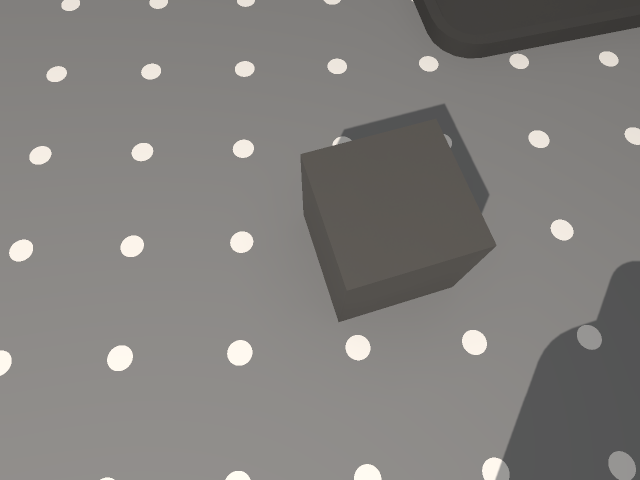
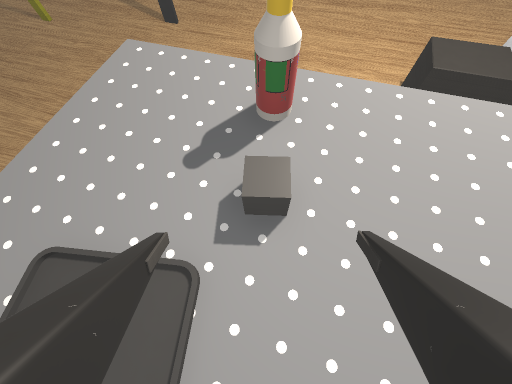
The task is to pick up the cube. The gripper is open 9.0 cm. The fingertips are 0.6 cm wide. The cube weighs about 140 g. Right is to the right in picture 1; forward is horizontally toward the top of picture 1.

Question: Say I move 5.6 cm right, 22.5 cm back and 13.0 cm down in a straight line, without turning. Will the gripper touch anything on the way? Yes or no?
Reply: No
